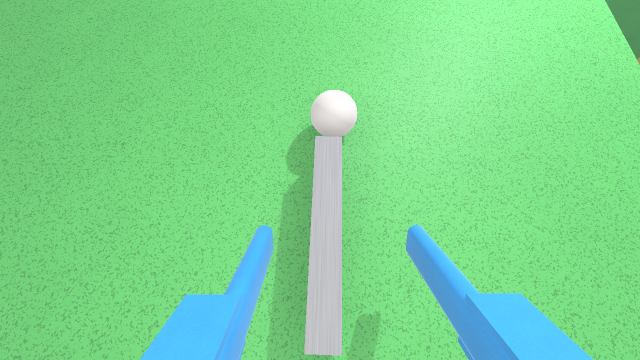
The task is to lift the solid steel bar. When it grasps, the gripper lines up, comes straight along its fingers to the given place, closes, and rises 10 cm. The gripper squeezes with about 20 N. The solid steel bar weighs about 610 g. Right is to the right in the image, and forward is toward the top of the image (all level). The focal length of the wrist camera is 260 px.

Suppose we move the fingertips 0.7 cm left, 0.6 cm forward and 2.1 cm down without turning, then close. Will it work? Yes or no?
Yes

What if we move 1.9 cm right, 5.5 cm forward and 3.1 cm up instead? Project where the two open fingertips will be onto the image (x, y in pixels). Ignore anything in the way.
[306, 131] and [443, 131]

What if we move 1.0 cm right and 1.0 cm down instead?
[291, 242] and [416, 242]

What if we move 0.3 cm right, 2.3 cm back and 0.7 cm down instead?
[277, 282] and [412, 281]

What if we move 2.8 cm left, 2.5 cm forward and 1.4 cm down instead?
[238, 207] and [353, 206]

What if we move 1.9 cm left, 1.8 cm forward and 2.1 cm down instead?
[252, 220] and [365, 220]
